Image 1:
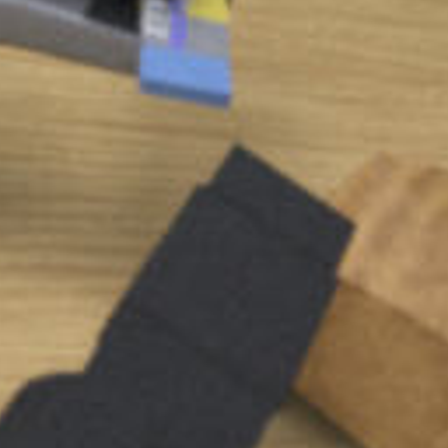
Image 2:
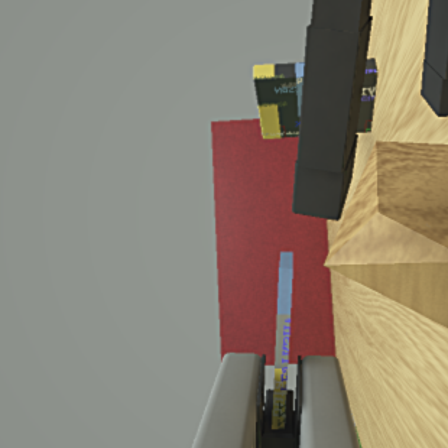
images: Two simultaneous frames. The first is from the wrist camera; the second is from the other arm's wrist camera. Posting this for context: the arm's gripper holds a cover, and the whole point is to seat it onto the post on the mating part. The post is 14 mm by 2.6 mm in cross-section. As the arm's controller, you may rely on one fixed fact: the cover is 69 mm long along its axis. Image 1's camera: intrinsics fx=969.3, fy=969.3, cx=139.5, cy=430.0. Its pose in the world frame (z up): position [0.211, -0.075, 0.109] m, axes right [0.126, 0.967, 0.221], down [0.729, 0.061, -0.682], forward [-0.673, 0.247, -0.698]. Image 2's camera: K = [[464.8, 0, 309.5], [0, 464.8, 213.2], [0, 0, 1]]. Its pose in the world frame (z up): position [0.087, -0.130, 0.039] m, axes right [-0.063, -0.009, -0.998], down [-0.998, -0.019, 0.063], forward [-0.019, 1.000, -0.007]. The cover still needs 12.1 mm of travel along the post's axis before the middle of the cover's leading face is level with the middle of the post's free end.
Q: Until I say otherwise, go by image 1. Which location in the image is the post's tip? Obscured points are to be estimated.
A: [185, 93]
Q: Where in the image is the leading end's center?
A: [280, 206]
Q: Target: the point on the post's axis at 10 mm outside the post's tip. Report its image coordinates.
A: [186, 133]
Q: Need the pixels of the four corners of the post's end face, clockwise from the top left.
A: [141, 77], [233, 94], [228, 109], [138, 92]
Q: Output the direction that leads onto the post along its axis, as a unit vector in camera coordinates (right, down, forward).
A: [0.02, -0.79, 0.61]
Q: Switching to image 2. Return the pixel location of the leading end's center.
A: [324, 194]
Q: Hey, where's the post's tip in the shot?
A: [286, 259]
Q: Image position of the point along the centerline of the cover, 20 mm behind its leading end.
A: [333, 113]
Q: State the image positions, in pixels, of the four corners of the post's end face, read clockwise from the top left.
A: [280, 251], [292, 252], [292, 268], [279, 268]
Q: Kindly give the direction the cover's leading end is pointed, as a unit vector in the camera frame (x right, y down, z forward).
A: [-0.08, 0.86, 0.51]
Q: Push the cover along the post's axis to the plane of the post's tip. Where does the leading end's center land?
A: [321, 244]
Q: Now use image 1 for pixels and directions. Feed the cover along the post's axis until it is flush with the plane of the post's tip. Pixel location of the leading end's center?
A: [275, 157]
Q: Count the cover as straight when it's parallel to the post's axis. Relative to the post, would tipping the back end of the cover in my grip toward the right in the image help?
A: Yes
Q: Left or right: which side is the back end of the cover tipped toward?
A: Left
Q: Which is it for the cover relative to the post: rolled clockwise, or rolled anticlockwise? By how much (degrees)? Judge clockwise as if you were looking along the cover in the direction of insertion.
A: clockwise, 12°
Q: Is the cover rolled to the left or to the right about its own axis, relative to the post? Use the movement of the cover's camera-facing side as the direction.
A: right
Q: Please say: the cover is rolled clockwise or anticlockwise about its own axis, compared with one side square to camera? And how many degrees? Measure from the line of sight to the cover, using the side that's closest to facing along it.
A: clockwise, 6°
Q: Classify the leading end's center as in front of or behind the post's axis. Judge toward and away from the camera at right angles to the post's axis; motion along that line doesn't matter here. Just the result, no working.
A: behind
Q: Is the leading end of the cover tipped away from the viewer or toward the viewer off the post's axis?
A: away
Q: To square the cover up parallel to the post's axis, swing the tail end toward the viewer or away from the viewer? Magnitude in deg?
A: away, 7°
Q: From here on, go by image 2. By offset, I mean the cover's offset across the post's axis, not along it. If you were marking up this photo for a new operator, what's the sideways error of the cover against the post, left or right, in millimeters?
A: Right, 7.5 mm
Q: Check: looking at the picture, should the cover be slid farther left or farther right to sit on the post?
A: Farther left
